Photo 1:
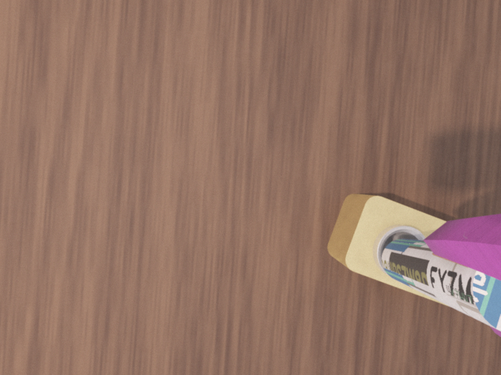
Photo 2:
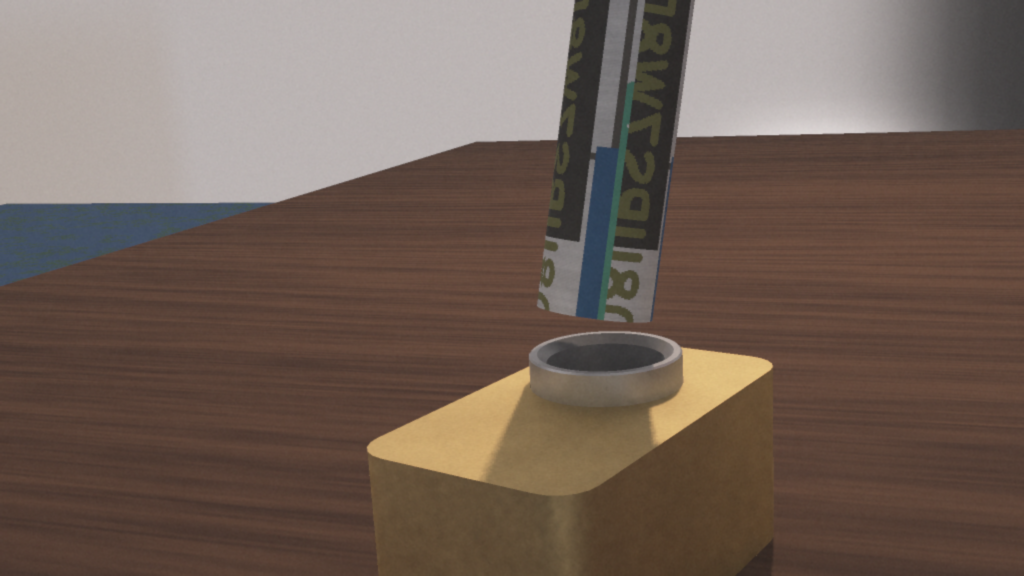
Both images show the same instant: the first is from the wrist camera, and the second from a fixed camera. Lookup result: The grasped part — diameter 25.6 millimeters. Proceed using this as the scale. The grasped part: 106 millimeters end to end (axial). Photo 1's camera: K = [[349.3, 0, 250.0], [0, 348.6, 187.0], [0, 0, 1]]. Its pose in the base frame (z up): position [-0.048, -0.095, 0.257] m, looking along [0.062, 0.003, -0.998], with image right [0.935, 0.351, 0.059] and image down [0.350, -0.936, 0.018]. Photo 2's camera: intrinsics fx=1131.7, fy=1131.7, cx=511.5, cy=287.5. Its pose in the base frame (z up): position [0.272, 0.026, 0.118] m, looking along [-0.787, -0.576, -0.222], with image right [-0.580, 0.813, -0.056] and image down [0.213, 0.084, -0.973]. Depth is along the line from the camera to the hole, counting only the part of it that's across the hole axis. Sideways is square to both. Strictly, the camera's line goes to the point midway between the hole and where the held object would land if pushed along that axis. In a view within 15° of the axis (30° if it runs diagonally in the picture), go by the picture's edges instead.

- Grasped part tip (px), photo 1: [403, 260]
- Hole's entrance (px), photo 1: [403, 253]
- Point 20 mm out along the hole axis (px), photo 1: [421, 260]
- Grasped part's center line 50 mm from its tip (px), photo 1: [439, 270]
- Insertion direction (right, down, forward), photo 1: [-0.06, -0.02, 1.00]
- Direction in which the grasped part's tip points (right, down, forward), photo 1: [0.11, 0.12, 0.99]
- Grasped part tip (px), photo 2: [594, 312]
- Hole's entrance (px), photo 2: [605, 351]
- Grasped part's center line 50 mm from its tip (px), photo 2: [623, 85]
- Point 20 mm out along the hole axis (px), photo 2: [601, 261]
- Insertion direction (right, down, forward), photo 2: [0.06, 0.97, 0.22]
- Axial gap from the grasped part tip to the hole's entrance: 7.7 mm
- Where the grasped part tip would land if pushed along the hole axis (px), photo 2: [595, 345]
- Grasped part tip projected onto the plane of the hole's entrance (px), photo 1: [397, 257]

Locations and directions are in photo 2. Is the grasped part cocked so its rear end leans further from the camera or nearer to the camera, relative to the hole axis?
Further

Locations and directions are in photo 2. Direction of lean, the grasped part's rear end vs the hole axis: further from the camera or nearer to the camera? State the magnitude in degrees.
Further, 8 degrees

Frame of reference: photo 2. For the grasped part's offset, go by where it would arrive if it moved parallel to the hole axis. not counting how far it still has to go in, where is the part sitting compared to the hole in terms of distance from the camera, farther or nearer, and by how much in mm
farther, 4.3 mm

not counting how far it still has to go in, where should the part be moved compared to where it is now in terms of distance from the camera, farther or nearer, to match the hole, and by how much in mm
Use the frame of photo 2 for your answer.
nearer, 4.3 mm

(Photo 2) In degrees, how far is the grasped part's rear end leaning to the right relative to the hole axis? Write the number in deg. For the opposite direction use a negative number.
10

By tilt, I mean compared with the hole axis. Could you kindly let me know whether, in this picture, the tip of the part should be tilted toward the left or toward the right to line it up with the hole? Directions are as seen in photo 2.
The tip should be tilted toward the right.

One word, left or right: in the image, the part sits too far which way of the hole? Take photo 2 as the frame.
left

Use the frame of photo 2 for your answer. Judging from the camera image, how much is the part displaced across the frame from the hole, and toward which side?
2.0 mm toward the left
